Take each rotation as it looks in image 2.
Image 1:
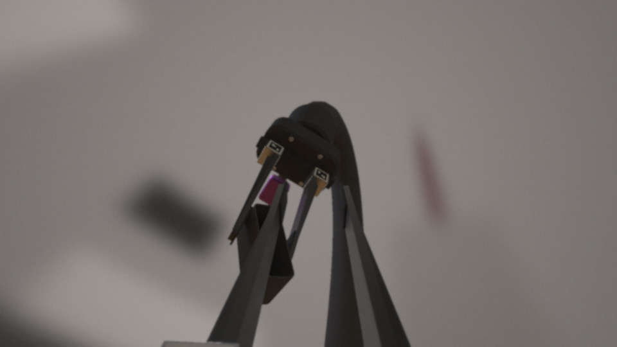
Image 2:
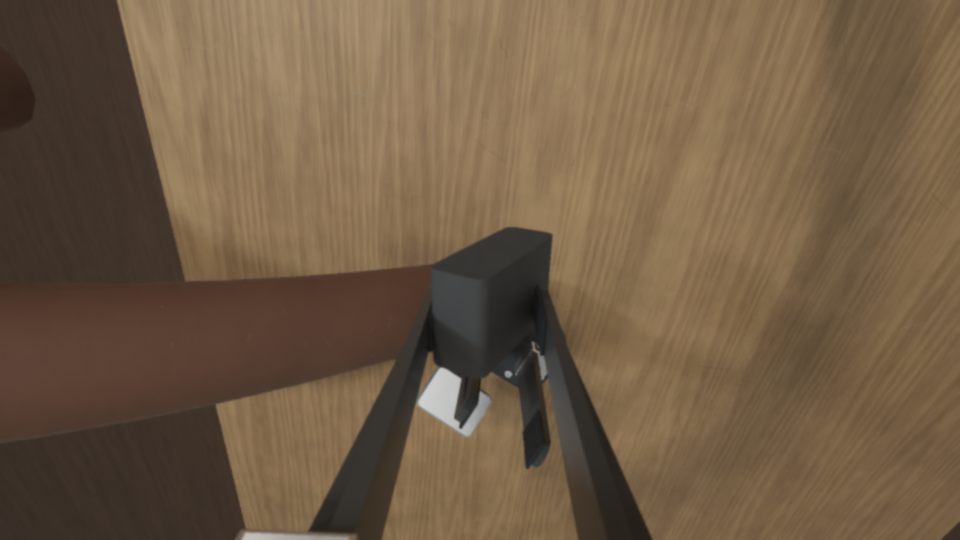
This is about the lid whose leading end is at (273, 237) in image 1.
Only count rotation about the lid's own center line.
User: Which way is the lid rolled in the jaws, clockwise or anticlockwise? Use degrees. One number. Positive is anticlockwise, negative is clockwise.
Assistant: -28

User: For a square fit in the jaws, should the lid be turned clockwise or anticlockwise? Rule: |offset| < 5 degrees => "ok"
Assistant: anticlockwise
